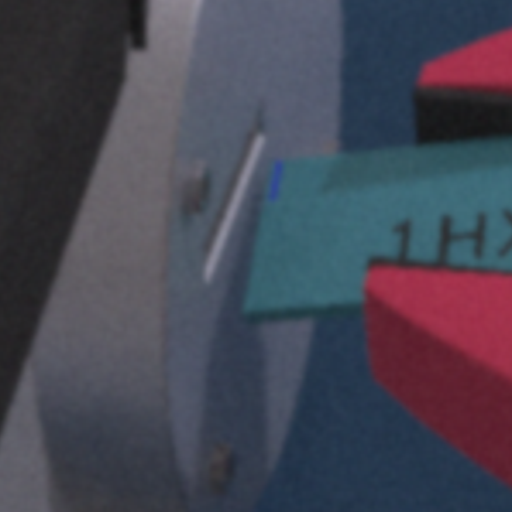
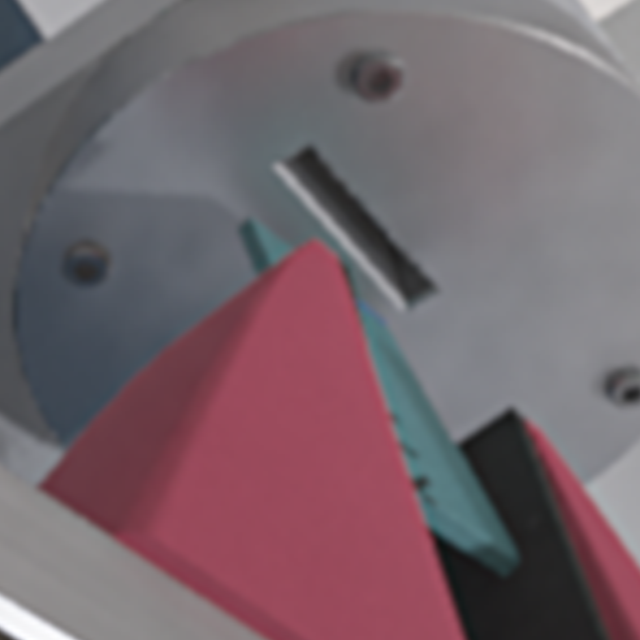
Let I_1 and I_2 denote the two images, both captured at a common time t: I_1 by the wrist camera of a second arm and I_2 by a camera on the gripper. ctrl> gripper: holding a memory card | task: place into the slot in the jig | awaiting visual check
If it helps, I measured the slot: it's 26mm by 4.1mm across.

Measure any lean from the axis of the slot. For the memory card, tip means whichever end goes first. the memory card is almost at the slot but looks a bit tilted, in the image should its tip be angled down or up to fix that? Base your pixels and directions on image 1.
its tip should be angled up.

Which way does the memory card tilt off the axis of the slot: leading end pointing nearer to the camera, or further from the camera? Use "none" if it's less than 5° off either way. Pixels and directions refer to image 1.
none

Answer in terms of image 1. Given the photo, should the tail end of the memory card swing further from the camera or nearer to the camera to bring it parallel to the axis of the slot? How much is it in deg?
further, 3°

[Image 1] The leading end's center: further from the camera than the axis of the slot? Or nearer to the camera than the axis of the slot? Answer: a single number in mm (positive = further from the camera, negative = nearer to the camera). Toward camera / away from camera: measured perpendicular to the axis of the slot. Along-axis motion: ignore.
+4.5

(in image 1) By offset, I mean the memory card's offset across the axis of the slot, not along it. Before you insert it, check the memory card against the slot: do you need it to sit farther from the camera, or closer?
Closer

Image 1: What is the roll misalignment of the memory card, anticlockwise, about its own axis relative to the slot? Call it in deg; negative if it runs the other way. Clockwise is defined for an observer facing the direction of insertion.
+7

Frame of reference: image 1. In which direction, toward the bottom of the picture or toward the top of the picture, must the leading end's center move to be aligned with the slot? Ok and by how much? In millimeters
up, 5.5 mm

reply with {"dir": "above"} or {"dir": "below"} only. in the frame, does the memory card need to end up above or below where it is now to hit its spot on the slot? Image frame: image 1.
{"dir": "above"}
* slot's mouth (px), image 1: [235, 189]
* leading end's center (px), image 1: [258, 240]
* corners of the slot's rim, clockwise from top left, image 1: [261, 106], [263, 135], [207, 276], [205, 247]
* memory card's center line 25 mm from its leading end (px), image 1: [472, 221]
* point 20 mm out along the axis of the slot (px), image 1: [408, 207]
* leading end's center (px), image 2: [312, 274]
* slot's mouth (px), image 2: [360, 230]
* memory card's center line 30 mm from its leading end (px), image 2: [424, 497]
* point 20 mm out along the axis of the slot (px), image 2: [397, 367]
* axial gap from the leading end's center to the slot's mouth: 2.3 mm
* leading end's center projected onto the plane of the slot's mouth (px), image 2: [309, 260]
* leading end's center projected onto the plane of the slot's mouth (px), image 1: [239, 238]
